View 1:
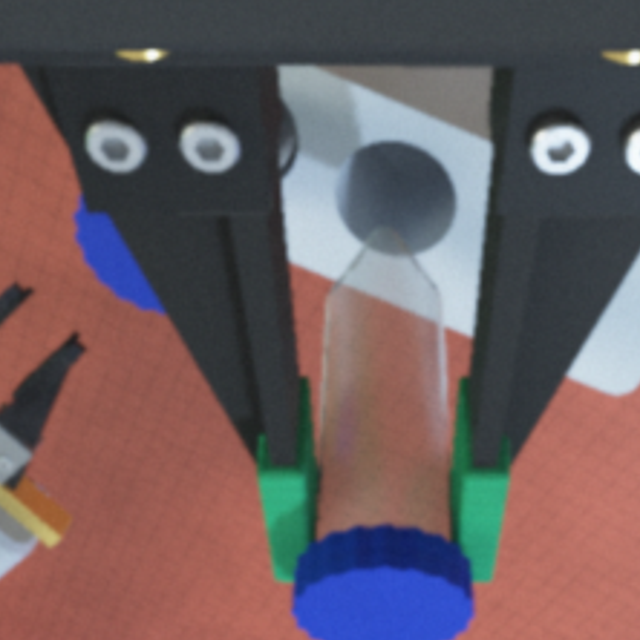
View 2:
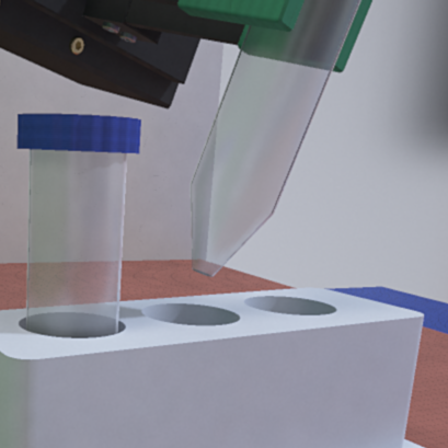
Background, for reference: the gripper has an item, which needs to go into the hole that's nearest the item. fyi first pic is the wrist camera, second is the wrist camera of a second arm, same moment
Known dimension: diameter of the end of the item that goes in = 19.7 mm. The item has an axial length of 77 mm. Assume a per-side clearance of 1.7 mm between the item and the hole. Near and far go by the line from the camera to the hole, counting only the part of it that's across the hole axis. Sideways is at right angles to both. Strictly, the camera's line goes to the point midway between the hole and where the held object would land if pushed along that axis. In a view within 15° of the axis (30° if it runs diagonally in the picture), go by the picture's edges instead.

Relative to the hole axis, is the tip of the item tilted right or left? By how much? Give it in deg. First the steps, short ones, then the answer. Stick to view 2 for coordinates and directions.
Tip at x=202, y=273
50 mm back along its center line: x=288, y=53
If it were straight, that would be at x=221, y=40
The difference has a component of 69.0 px right
At about 4.81 px/mm, that's 69.0 / 4.81 = 14.3 mm
Its tail end leans asin(14.3 / 50) = 17° that way, so its tip points left
So: Left, 17°
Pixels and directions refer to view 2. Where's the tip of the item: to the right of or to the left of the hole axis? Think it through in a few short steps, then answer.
Tip at x=202, y=273, hole at x=190, y=313
Gap along the axis ≈ 10.0 mm
Pushed straight in, it lands at x=199, y=315
Its miss has a component of 8.6 px right
Scale that way ≈ 4.32 px/mm
Offset = 8.6 / 4.32 = 2.0 mm
So: Right
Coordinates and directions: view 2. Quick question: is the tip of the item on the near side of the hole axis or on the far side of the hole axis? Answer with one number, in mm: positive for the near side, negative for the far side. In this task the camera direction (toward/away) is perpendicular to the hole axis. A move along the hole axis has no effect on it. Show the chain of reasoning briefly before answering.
View 2: tip at x=202, y=273, hole at x=190, y=313
View 1: tip at x=384, y=237, hole at x=395, y=200
Let g be the gap along the axis, d the offset away from view 2's camera, and s the offset to the right in view 2
s ≈ 2.0 mm
In view 2 it looks 9.5 mm out along the axis: 0.98 g + 0.22 d = 9.5
In view 1 it looks 6.6 mm out along the axis: 0.47 g - 0.72 d + 0.51 s = 6.6
Solving: g = 10.0 mm, d = -1.2 mm
So: 1.2
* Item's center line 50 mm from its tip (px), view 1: x=383, y=458
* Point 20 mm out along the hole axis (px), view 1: x=372, y=252
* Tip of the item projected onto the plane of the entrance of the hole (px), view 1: x=395, y=212
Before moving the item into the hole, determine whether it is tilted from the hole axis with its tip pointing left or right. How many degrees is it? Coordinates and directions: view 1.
Left, 15°
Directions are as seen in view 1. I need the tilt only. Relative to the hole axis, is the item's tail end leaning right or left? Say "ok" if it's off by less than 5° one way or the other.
Right
